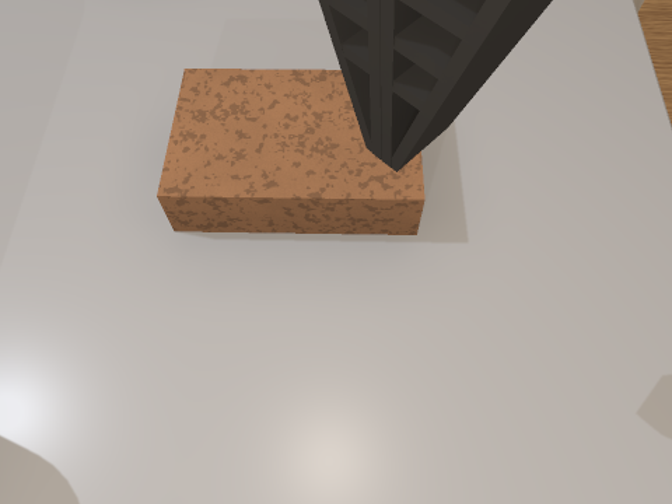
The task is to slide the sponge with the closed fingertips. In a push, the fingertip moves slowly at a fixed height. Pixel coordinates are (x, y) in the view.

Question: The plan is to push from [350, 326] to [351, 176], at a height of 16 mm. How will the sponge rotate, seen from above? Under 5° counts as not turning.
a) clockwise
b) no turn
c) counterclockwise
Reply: c

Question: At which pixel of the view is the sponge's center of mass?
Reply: [297, 149]
